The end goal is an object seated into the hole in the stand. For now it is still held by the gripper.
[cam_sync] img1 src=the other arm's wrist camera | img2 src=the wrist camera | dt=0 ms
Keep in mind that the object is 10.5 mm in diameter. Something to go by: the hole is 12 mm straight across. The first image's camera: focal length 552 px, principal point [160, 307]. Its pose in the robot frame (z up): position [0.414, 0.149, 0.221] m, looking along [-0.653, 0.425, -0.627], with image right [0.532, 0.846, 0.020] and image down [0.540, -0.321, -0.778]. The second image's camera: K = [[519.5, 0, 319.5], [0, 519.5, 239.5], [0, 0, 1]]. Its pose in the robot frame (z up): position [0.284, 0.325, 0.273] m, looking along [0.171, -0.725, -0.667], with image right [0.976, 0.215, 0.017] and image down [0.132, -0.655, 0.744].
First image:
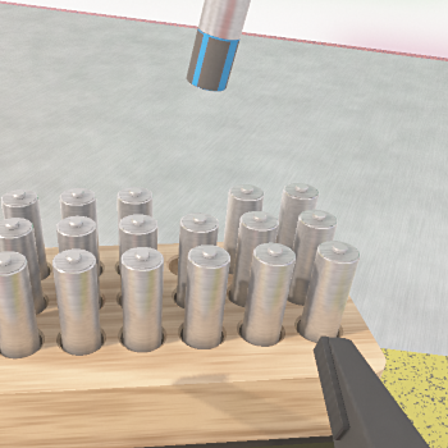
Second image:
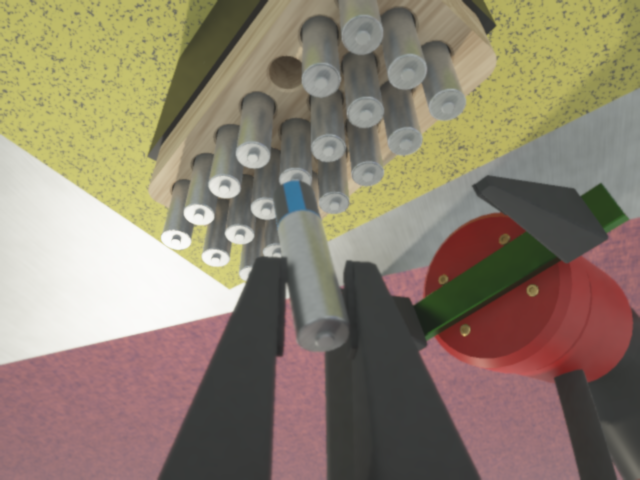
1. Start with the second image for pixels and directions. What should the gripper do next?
Tilt the object's tail end 8.2 degrees left and 7.2 degrees away from the camera, pivoting on its tip. Move the object 3.0 mm left. Then guide it straight in.
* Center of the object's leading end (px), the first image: [206, 84]
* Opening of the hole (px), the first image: [187, 265]
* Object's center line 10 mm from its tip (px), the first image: [216, 42]
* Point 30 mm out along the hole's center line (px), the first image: [192, 178]
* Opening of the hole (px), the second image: [287, 74]
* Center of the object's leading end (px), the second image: [293, 196]
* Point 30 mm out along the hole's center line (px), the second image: [284, 130]
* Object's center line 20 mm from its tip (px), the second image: [305, 250]
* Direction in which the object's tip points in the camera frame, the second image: [-0.17, -0.65, 0.74]
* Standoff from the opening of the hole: 57.0 mm
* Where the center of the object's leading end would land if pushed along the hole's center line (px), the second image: [296, 75]
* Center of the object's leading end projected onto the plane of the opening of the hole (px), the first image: [193, 269]
